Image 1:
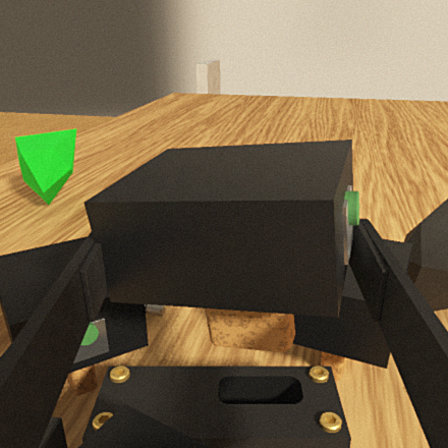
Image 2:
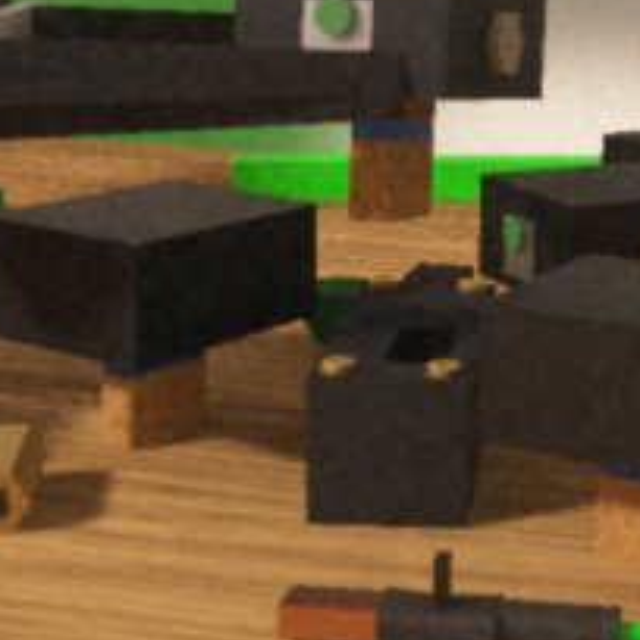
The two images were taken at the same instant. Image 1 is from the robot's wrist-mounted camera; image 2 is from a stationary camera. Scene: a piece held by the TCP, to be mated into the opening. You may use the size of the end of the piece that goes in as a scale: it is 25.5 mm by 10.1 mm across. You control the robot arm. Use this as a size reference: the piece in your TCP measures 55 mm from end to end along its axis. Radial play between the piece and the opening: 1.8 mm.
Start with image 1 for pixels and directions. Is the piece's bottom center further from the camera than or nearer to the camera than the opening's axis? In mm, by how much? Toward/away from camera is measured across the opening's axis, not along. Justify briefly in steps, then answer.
Image 1: bottom at (252, 339), opening at (260, 389)
Image 2: bottom at (390, 217), opening at (423, 344)
Let g be the gap along the axis, d the offset away from image 1's camera, and s the offset to the right in image 1
s ≈ -2.8 mm
In image 1 it looks 14.5 mm out along the axis: 0.73 g + 0.68 d + 0.01 s = 14.5
In image 2 it looks -7.6 mm across the axis (right is positive): 0.99 d - 0.17 s = -7.6
Solving: g = 27.5 mm, d = -8.2 mm
Final answer: 8.2 mm nearer
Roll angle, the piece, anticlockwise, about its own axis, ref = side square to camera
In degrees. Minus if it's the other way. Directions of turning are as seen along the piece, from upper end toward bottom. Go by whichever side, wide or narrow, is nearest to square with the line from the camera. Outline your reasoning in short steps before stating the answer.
Across its bottom, its midline runs from (215, 336) to (291, 342)
Square to the camera, that would run from (213, 344) to (292, 334)
So it's rolled about 20° clockwise
Final answer: -20
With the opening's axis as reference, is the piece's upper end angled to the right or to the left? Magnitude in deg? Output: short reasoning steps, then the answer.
Bottom at (252, 339)
50 mm back along its center line: (232, 184)
If it were straight, that would be at (255, 183)
The difference has a component of 23.4 px to the left
At about 3.8 px/mm, that's 23.4 / 3.8 = 6.2 mm
Its upper end leans asin(6.2 / 50) = 7° that way, so its bottom points to the right
Final answer: 7 degrees left
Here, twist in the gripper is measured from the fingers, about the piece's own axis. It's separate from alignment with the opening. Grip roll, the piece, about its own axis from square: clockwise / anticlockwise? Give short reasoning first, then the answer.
Across its bottom, its midline runs from (215, 336) to (291, 342)
Square in the fingers, that would run from (213, 343) to (292, 335)
So it's rolled about 17° clockwise
Final answer: Clockwise
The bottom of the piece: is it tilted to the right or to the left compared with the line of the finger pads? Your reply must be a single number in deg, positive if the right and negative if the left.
+7
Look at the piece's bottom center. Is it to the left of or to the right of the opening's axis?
Left
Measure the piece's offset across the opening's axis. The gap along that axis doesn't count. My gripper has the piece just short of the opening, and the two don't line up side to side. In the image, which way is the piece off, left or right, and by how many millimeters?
Left, 2.8 mm
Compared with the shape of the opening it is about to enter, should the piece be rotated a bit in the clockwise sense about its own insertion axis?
No
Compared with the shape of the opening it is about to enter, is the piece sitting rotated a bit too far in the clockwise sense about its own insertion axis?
Yes
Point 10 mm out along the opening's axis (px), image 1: (260, 366)
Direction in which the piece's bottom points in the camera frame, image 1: [0.12, 0.91, 0.40]
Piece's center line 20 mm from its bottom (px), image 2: (394, 127)
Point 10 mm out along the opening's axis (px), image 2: (424, 299)
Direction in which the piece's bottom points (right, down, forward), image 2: [-0.04, 1.00, 0.02]
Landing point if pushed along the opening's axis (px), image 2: (388, 338)
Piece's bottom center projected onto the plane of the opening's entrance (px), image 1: (251, 407)
